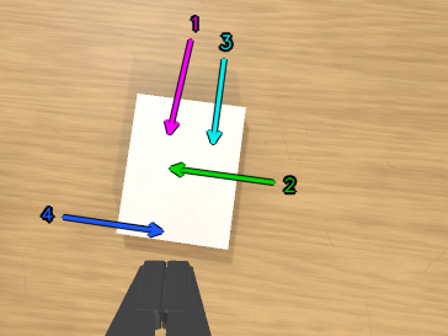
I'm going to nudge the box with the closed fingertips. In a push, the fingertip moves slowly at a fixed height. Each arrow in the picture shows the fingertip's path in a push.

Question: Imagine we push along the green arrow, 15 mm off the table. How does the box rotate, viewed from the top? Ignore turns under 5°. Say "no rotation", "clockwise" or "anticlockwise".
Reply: no rotation

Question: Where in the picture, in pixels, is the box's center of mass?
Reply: [182, 170]

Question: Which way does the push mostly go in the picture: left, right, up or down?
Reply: left

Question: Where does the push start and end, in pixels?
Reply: From [272, 182] to [172, 168]
